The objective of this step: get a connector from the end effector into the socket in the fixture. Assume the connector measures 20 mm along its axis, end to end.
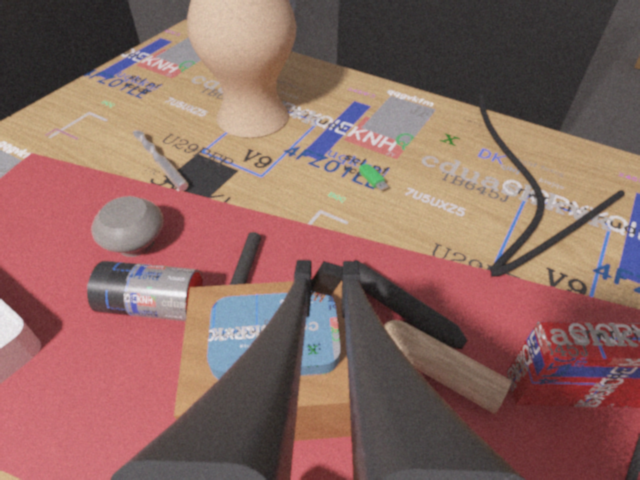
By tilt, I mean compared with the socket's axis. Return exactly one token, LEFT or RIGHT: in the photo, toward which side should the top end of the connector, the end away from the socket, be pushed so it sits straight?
LEFT
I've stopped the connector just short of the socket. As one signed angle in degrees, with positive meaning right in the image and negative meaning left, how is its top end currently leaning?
22°
